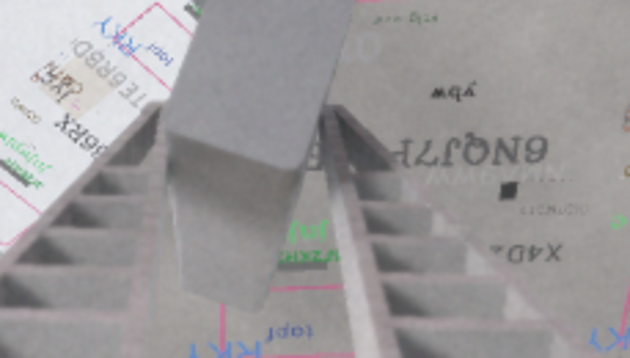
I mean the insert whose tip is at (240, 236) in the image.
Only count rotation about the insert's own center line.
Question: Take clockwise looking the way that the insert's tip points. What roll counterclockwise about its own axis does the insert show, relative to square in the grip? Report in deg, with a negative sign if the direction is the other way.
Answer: -17.8
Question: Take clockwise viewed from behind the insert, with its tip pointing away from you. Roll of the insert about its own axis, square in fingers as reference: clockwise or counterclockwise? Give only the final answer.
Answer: clockwise
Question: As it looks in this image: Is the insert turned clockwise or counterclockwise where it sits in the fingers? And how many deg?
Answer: 17.8° clockwise
